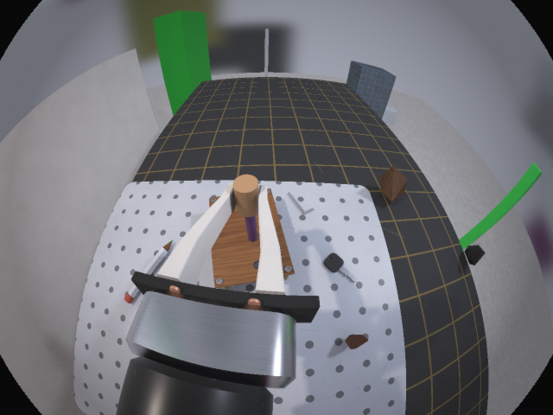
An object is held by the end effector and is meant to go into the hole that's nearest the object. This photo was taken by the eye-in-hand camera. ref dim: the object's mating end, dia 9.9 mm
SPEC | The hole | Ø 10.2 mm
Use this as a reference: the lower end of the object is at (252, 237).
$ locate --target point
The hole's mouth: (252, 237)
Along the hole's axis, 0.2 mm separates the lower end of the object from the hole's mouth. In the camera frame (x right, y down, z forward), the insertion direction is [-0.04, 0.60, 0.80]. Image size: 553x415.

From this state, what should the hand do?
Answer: It's lined up and straight, so slide it straight in.
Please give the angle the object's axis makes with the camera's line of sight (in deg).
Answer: 28
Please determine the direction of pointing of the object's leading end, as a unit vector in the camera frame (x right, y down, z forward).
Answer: [-0.04, 0.59, 0.80]
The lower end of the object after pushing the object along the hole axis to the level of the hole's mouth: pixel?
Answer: (252, 237)
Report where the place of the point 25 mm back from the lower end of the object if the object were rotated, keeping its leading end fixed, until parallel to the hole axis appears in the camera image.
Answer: (251, 225)
